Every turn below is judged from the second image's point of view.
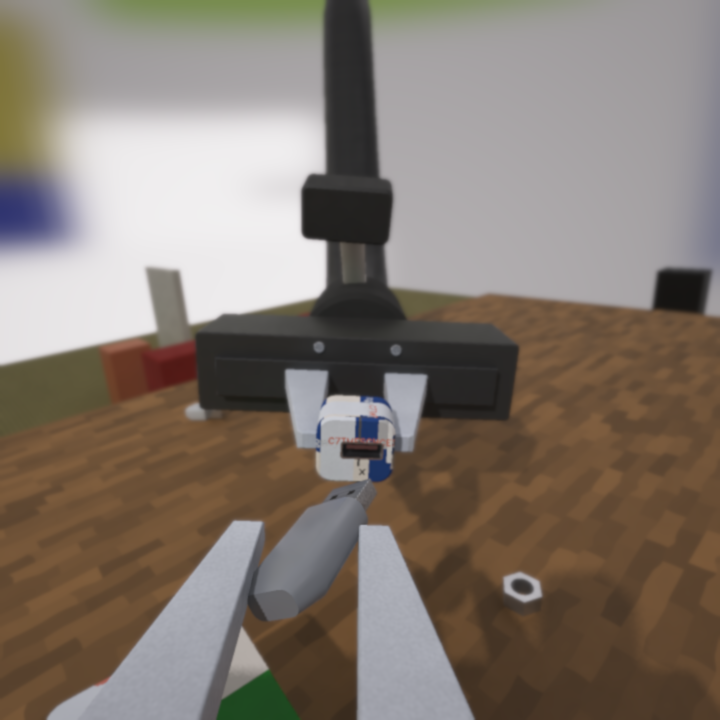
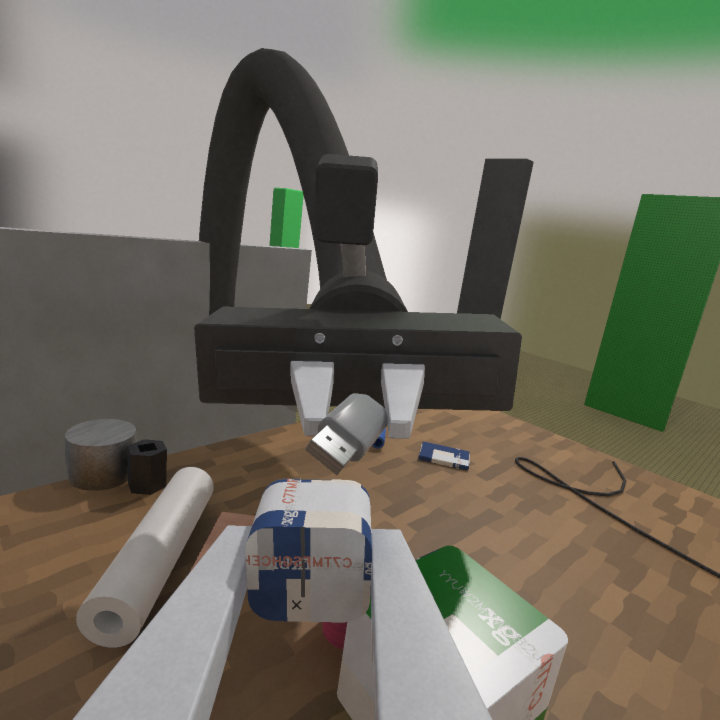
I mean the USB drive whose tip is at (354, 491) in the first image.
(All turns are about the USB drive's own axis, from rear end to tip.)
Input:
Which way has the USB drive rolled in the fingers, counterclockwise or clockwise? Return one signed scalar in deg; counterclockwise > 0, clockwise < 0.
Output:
-30
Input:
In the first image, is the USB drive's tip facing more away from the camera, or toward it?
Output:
Away
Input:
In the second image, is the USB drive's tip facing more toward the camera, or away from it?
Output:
Toward
